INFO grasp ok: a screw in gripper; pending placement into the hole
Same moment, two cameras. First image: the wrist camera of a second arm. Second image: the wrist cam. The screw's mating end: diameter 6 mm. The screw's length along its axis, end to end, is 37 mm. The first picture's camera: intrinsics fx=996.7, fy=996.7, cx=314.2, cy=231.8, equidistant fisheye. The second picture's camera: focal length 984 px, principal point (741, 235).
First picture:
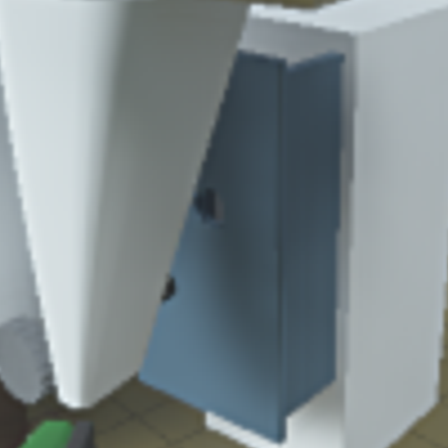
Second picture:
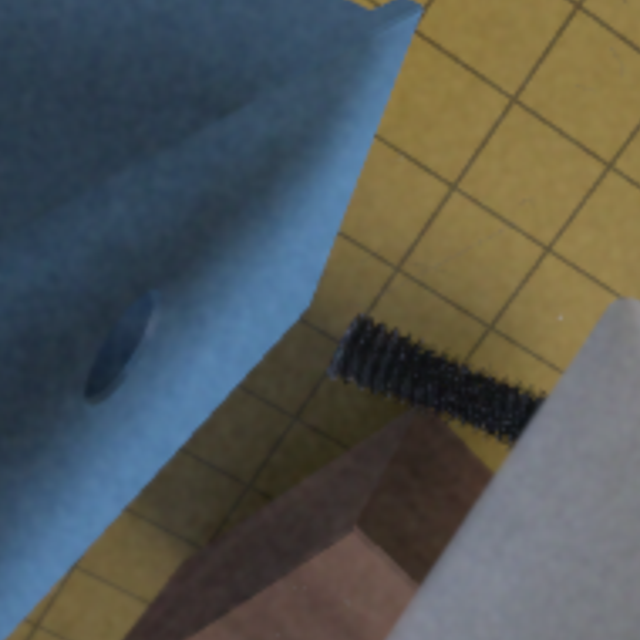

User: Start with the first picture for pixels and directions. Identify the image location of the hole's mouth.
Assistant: (208, 208)
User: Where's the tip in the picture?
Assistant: (166, 283)
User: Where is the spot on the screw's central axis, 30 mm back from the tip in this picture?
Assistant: (47, 347)
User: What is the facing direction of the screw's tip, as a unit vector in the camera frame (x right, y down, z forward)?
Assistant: [0.59, -0.33, 0.74]
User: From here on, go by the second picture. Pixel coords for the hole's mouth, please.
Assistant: (125, 347)
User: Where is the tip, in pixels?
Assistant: (344, 344)
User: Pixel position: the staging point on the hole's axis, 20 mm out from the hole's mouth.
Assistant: (407, 459)
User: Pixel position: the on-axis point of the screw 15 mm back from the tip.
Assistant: (515, 415)
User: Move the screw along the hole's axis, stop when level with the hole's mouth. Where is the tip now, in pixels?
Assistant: (209, 288)
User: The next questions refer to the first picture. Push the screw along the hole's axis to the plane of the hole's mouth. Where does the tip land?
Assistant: (204, 263)
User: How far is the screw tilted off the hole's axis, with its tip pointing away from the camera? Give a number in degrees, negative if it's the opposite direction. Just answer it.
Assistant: 0.0
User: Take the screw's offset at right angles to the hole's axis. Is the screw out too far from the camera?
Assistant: Yes
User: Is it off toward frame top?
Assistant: No
